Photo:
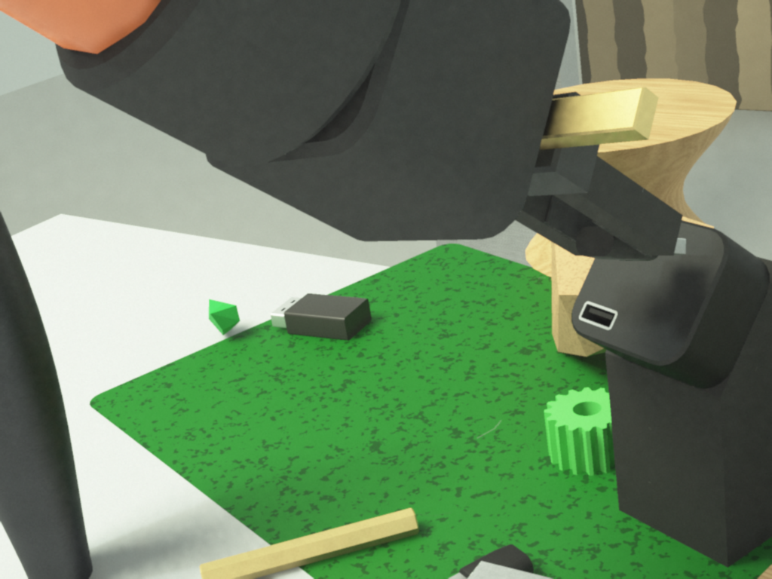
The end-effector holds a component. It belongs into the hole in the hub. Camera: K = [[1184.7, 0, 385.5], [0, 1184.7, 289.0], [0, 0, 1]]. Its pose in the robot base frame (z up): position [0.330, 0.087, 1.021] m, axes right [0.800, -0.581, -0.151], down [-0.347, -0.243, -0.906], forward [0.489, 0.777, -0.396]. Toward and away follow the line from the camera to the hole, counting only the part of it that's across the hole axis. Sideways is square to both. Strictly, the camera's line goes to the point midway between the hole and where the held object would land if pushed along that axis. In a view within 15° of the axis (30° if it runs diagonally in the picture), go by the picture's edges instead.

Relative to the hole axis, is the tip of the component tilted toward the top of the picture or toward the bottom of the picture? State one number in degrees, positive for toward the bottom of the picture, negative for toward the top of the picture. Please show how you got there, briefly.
Tip at (669, 247)
30 mm back along its center line: (599, 241)
If it were straight, that would be at (608, 207)
The difference has a component of 34.3 px toward the bottom of the picture
At about 3.73 px/mm, that's 34.3 / 3.73 = 9.2 mm
Its rear end leans asin(9.2 / 30) = 18° that way, so its tip points toward the top of the picture
Answer: -18

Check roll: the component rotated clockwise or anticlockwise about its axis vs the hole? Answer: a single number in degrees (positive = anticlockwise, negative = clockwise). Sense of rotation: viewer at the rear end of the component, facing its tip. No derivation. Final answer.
14

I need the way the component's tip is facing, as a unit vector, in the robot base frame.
[0.92, 0.03, -0.39]

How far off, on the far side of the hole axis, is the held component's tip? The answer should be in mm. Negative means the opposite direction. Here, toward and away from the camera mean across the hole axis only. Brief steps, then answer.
Tip at (669, 247), hole at (598, 315)
Gap along the axis ≈ 9.5 mm
Pushed straight in, it lands at (687, 258)
Its miss has a component of 45.1 px nearer to the camera
Scale that way ≈ 2.59 px/mm
Offset = 45.1 / 2.59 = 17.4 mm
Answer: -17.4

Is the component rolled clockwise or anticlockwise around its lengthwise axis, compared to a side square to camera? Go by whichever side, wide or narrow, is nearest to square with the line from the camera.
anticlockwise

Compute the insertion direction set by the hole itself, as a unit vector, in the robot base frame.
[0.75, 0.00, -0.66]

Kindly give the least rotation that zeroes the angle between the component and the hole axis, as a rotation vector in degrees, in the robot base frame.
[-1, 18, -1]
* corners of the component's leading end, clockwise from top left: (652, 239), (686, 238), (686, 254), (652, 255)
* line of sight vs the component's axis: 38 degrees
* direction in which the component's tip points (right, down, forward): [0.78, 0.02, 0.63]
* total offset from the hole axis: 33.0 mm
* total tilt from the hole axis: 19 degrees
